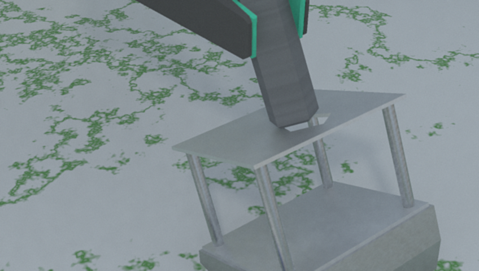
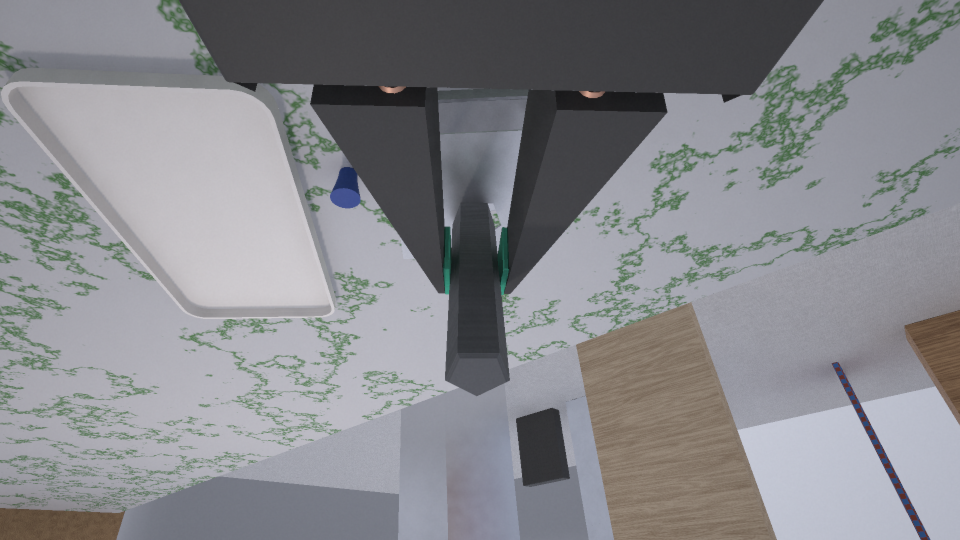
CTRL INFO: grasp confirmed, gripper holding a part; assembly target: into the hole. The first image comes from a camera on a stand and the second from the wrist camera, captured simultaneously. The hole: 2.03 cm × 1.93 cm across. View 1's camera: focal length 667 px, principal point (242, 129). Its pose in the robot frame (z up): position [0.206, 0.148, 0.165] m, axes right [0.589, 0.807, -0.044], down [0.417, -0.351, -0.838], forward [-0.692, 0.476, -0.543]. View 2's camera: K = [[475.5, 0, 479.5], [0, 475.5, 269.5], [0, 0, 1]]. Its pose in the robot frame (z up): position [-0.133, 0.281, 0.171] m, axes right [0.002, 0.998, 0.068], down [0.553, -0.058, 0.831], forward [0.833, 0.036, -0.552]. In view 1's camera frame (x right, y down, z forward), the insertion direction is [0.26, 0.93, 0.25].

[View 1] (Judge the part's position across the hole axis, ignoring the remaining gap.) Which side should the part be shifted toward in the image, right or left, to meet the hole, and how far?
Right, 4.0 mm
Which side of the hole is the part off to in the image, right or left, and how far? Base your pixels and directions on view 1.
Left, 4.0 mm
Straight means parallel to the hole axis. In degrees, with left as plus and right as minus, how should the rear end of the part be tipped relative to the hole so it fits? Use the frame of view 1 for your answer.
-2°
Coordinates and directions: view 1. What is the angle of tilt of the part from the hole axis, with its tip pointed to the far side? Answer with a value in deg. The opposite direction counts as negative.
1
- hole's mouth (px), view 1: (306, 121)
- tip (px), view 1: (294, 119)
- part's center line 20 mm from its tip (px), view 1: (280, 70)
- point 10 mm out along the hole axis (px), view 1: (299, 96)
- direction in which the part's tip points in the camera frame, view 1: [0.29, 0.92, 0.27]
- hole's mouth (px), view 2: (480, 220)
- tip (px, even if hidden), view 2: (473, 217)
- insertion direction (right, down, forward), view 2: [-0.06, -0.57, 0.82]
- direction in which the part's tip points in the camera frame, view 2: [-0.02, -0.57, 0.82]
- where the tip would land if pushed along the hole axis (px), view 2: (473, 216)
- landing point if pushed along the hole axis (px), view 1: (295, 123)
